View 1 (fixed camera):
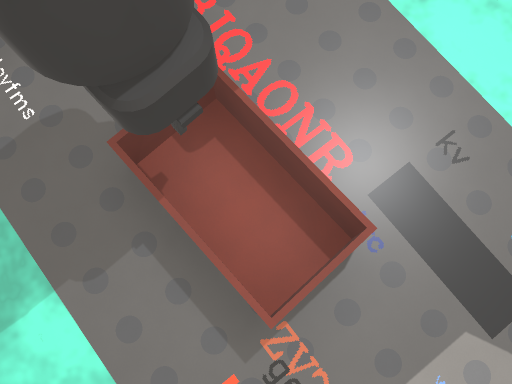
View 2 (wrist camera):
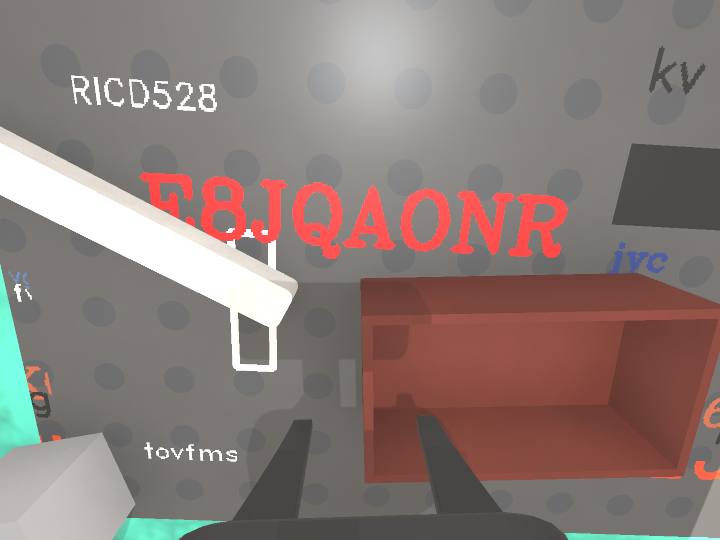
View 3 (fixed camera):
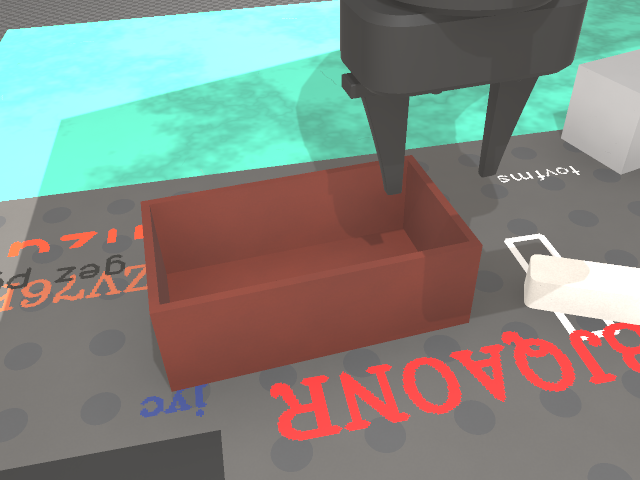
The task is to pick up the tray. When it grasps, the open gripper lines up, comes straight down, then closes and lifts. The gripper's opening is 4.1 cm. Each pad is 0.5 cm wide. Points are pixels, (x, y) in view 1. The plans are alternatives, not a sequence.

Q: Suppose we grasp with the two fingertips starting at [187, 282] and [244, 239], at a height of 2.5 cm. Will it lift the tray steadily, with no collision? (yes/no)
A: yes

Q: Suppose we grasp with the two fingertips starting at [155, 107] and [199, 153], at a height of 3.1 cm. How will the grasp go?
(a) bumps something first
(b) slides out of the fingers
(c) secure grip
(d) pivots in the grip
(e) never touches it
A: c

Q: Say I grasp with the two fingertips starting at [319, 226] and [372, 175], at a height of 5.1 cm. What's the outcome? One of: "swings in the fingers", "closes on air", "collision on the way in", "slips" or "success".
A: closes on air

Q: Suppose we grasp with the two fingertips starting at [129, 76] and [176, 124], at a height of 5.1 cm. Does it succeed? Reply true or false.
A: false

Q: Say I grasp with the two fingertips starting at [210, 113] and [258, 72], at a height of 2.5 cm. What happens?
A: It's held firmly, and lifts cleanly.

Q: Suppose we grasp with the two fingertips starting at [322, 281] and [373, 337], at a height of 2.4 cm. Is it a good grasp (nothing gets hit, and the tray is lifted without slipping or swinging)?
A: No.

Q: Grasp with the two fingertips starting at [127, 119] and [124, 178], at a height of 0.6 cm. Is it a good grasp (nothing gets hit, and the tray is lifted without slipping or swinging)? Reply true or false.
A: false

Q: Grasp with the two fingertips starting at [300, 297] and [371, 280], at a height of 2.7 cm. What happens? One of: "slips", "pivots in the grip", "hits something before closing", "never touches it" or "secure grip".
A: hits something before closing

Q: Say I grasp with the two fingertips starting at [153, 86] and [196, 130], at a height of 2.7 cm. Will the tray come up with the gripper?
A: Yes
